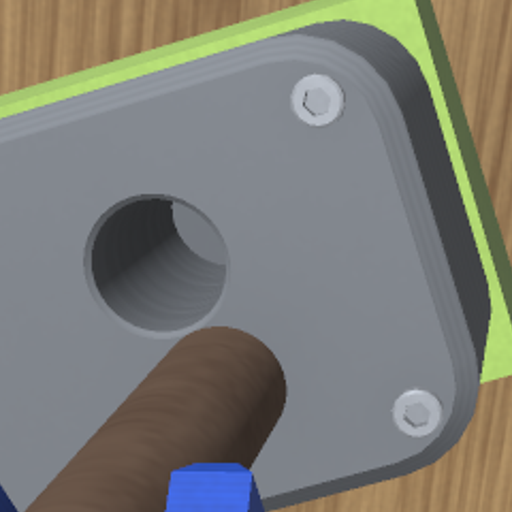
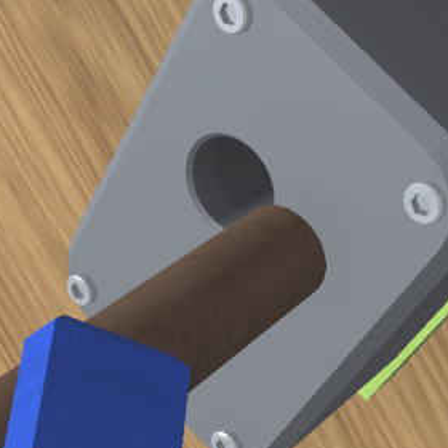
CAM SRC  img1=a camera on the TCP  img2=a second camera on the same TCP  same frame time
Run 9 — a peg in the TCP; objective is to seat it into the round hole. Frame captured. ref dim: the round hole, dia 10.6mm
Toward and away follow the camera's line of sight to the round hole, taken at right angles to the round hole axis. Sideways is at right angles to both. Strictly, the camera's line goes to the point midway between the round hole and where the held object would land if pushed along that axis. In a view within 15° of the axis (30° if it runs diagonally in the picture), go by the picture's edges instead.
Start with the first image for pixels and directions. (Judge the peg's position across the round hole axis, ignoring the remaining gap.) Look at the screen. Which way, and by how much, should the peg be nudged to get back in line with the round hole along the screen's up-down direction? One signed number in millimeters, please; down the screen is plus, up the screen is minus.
-8.4 mm
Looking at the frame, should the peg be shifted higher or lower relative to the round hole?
Higher
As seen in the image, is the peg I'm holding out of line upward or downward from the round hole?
downward
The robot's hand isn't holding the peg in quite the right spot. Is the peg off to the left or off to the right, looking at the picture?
It's off to the right.
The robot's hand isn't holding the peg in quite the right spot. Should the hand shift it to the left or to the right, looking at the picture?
It should shift it to the left.
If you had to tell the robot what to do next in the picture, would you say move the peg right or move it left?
I'd say move it left.
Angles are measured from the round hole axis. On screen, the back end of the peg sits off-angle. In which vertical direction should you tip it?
Up
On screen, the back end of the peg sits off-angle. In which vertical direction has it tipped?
Down
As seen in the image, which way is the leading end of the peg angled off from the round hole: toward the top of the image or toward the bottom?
top
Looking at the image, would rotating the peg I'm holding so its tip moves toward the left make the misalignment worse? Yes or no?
No
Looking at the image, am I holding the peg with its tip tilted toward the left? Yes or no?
No
